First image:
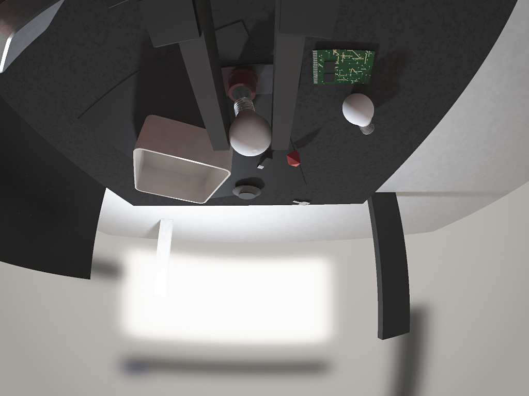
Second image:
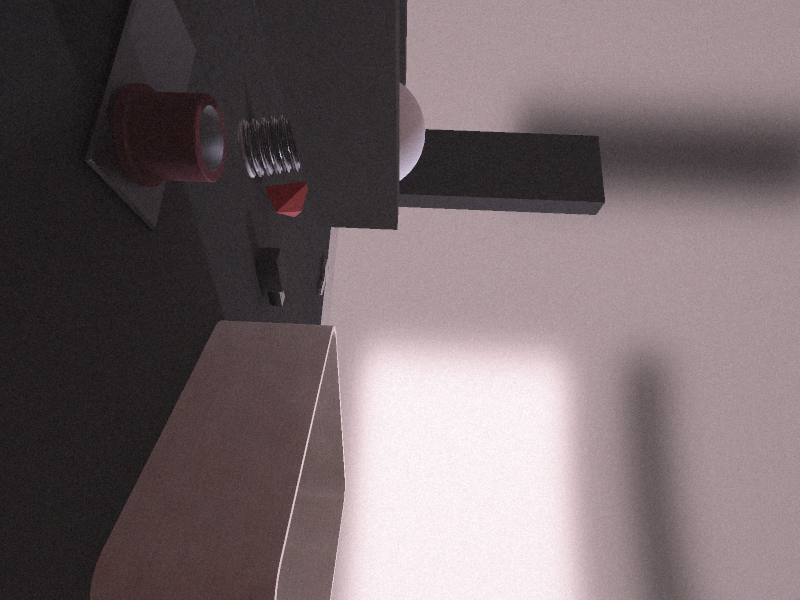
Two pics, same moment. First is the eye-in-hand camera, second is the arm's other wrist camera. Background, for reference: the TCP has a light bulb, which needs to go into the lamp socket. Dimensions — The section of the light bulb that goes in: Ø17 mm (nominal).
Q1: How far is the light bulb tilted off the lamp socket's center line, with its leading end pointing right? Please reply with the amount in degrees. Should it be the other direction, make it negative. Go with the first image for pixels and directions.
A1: -12
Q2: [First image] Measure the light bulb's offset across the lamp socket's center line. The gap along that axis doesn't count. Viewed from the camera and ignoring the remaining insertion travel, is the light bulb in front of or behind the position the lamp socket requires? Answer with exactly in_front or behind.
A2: behind
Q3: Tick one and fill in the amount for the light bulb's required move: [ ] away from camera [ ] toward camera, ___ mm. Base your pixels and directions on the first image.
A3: Toward camera, 6 mm
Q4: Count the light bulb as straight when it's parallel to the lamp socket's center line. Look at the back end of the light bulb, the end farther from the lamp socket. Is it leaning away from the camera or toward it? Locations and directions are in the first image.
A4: Toward it
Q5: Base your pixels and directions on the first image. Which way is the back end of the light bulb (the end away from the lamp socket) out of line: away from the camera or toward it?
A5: Toward it
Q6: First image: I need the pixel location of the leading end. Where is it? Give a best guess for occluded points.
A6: [243, 104]
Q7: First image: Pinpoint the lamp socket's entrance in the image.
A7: [241, 93]
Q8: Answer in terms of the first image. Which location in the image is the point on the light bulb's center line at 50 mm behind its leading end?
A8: [253, 147]
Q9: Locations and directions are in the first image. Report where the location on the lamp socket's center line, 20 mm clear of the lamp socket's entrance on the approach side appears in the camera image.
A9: [240, 108]
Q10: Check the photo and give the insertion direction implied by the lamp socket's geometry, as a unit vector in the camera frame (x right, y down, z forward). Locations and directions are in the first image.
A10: [0.00, -0.93, 0.38]
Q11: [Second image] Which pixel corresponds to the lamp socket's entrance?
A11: [212, 139]
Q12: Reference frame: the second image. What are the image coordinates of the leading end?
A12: [245, 149]
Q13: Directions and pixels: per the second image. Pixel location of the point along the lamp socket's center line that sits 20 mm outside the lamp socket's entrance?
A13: [281, 141]
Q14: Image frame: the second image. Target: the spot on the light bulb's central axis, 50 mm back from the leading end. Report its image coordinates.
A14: [411, 126]
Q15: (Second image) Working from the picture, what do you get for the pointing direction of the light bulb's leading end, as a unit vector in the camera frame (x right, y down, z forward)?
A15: [-0.99, 0.16, -0.06]
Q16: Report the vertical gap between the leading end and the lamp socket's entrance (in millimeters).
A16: 8 mm
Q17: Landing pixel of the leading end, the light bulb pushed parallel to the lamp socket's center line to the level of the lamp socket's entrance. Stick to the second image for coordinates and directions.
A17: [219, 148]
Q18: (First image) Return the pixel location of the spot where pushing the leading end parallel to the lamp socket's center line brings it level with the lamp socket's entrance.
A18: [243, 98]
